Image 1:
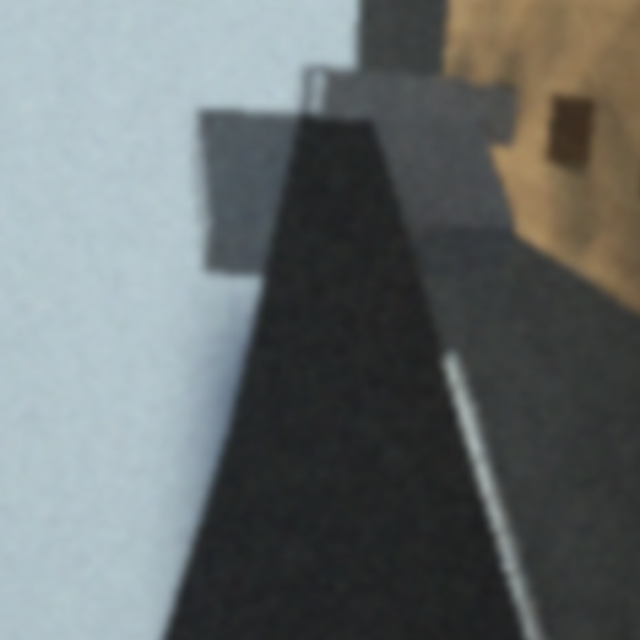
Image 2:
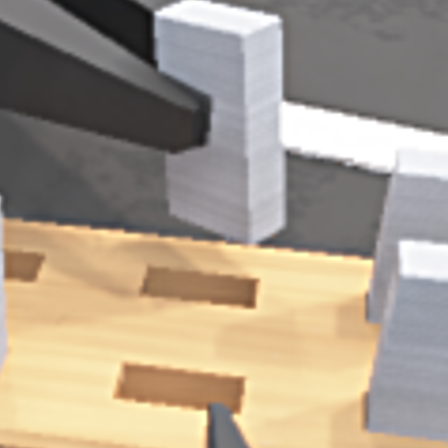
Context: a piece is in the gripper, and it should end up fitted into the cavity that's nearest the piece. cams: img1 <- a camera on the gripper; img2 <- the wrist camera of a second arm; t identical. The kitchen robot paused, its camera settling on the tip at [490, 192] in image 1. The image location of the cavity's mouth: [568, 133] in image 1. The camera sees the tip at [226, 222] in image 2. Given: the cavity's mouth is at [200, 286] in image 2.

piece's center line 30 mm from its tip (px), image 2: [217, 57]
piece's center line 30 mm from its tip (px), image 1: [255, 190]
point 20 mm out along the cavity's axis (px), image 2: [208, 188]
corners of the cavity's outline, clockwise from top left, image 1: [551, 92], [596, 99], [587, 179], [544, 163]
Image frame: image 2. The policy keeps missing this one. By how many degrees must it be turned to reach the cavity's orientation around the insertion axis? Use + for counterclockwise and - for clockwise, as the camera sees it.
38°
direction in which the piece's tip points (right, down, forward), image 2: [0.10, 0.81, 0.58]
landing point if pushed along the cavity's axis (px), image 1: [555, 197]
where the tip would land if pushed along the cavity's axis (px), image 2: [222, 262]
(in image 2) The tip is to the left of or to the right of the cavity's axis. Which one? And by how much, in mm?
right, 3.5 mm
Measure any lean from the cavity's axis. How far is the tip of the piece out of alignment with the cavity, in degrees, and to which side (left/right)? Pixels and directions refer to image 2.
8 degrees, right
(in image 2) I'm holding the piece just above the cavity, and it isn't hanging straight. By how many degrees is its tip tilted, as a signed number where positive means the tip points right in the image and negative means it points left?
8°
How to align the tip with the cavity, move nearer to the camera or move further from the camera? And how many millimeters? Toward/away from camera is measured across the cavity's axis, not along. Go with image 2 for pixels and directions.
nearer, 8.3 mm
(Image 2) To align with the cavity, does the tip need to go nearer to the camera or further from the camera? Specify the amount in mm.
nearer, 8.3 mm
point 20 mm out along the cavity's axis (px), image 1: [412, 119]
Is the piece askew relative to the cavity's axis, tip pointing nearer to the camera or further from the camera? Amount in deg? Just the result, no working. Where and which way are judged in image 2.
nearer, 4°
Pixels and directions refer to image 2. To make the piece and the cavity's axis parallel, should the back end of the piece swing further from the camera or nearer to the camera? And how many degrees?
nearer, 4°
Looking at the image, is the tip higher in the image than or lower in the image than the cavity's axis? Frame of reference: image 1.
lower
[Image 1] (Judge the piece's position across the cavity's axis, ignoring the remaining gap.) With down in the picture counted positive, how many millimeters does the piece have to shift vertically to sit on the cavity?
-8.2 mm
